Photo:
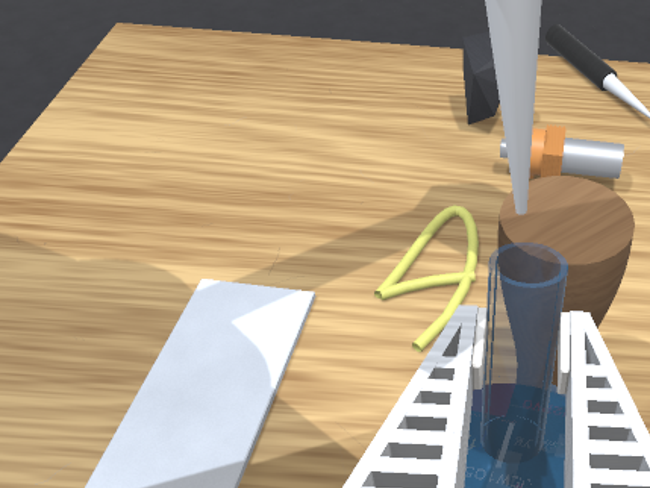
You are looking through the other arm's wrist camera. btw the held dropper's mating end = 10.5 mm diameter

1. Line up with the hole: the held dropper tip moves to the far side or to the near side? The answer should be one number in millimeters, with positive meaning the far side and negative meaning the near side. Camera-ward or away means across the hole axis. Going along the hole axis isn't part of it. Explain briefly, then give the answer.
Leading end at [521, 211], hole at [528, 263]
Gap along the axis ≈ 10.5 mm
Pushed straight in, it lands at [517, 257]
Its miss has a component of 5.3 px to the far side
Scale that way ≈ 2.82 px/mm
Offset = 5.3 / 2.82 = 1.9 mm
=> -1.9

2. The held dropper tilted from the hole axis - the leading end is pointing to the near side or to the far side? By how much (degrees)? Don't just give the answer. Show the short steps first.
If it were straight, the held dropper would be seen about 60° from end-on
It's seen about 53° from end-on
Its back end leans 60 - 53 = 7° to the near side, so its leading end points to the far side
=> 7° to the far side

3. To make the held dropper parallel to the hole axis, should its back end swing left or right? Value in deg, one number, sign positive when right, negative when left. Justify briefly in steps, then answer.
Leading end at [521, 211]
30 mm back along its center line: [515, 54]
If it were straight, that would be at [534, 44]
The difference has a component of 18.0 px left
At about 6.33 px/mm, that's 18.0 / 6.33 = 2.8 mm
Its back end leans asin(2.8 / 30) = 5° that way, so its leading end points right
=> 5

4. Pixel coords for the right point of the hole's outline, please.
[561, 266]

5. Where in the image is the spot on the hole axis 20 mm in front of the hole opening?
[537, 170]
